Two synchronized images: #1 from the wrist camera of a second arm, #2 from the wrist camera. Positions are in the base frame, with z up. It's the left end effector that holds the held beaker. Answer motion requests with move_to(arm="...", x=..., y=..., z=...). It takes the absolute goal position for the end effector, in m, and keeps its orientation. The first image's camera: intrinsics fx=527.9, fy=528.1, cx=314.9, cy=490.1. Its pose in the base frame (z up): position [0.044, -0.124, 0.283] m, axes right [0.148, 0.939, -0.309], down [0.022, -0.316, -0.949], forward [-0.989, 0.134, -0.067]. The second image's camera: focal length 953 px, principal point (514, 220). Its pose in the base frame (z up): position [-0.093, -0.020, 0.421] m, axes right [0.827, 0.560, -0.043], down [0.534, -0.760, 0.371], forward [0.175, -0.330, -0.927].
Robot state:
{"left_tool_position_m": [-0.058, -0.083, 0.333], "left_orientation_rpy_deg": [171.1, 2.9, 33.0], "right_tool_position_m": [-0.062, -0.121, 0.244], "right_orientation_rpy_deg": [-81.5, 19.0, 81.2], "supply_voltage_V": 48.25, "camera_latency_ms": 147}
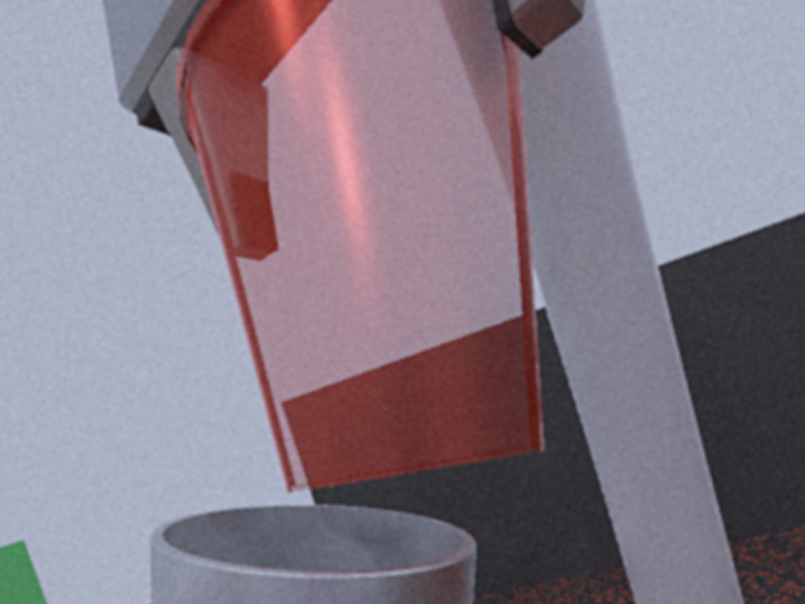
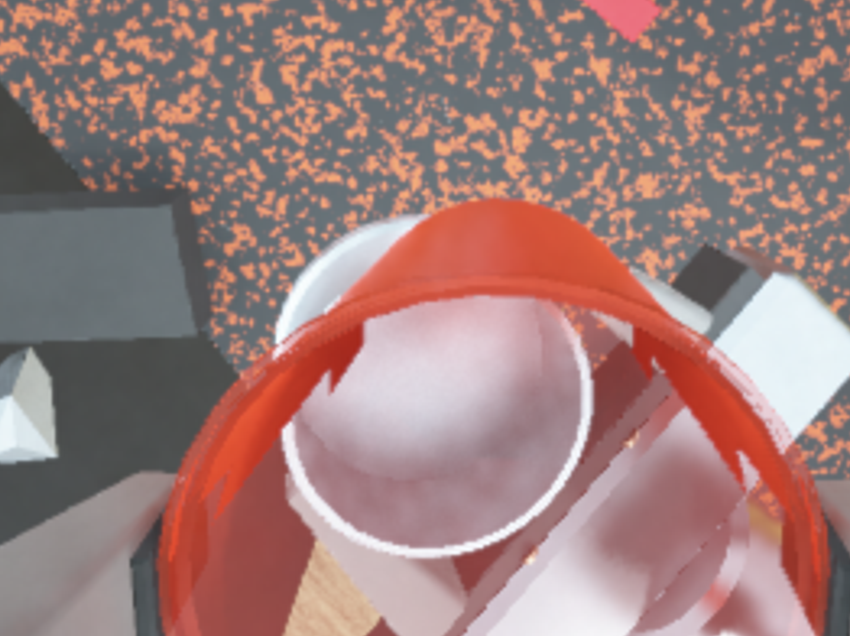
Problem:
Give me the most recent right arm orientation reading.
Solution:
[-81.5, 19.0, 81.2]
